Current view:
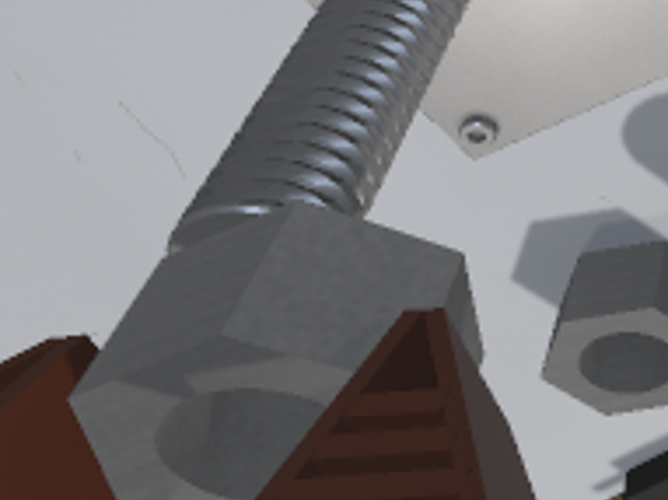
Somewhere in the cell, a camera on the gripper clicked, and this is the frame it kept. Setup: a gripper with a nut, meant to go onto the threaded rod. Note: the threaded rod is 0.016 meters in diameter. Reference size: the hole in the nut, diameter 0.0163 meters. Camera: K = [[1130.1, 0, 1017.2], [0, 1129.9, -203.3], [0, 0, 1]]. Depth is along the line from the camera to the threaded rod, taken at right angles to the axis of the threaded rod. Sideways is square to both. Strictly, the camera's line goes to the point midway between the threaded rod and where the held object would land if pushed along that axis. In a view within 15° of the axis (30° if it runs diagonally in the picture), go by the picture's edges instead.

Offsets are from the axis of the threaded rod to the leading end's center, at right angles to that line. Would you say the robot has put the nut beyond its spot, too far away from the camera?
No
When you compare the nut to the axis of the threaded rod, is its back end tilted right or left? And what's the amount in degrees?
Left, 1°
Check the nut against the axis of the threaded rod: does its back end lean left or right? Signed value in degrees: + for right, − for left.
-1
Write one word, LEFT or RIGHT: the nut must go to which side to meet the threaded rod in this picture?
LEFT
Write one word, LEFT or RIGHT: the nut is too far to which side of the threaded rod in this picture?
RIGHT
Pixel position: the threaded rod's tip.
(251, 263)
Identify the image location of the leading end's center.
(332, 306)
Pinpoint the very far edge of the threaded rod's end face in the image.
(230, 306)
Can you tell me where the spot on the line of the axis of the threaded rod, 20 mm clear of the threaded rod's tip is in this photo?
(137, 464)
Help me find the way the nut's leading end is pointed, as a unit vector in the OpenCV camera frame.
[-0.10, -0.49, 0.87]
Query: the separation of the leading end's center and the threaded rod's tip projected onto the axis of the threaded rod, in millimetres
6.9 mm
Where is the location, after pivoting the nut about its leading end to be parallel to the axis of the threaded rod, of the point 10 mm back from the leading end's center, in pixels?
(284, 407)
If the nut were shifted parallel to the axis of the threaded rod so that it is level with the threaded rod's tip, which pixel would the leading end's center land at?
(360, 245)
